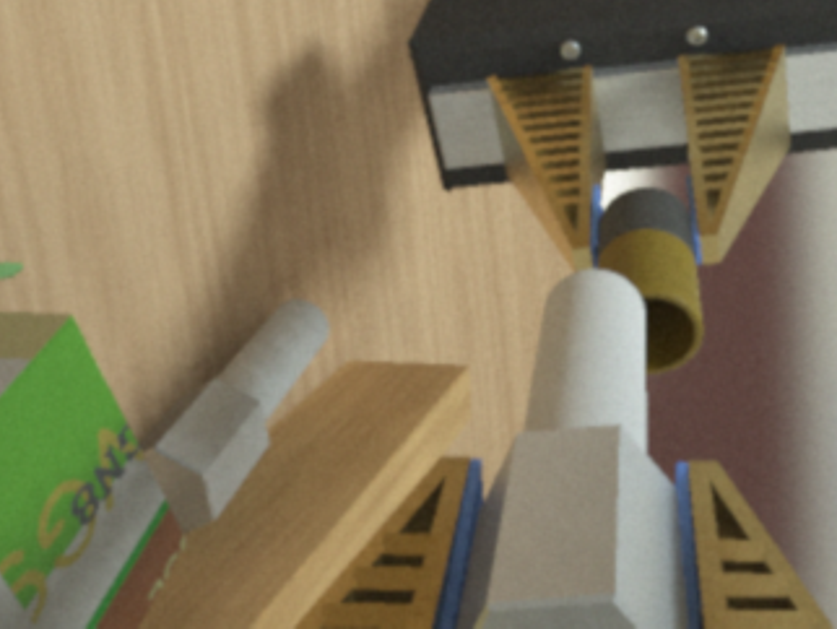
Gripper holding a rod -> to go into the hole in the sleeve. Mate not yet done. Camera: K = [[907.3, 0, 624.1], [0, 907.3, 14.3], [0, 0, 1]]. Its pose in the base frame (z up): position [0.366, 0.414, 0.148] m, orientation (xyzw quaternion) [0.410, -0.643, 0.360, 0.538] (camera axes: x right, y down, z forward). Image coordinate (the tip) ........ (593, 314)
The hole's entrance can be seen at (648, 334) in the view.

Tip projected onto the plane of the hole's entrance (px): (595, 267)
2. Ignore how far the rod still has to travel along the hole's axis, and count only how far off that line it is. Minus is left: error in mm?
-9.7 mm
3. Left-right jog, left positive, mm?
-9.7 mm
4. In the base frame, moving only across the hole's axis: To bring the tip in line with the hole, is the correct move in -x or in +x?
-x
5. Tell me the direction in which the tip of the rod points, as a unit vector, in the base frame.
[-0.14, -0.98, -0.14]
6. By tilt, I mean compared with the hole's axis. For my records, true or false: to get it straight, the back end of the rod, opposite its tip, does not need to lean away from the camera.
False
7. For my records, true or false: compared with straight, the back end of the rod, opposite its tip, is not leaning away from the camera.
True
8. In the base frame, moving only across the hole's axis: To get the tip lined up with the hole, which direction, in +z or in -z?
+z
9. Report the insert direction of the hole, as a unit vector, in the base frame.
[0.00, -0.99, -0.14]
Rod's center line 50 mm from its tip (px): (573, 573)
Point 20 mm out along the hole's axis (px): (651, 421)
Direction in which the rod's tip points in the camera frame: [0.01, -0.27, 0.96]
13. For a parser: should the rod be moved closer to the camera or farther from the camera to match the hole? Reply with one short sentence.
It should be moved farther from the camera.
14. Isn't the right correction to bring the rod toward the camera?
No
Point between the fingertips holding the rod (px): (579, 478)
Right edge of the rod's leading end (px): (644, 314)
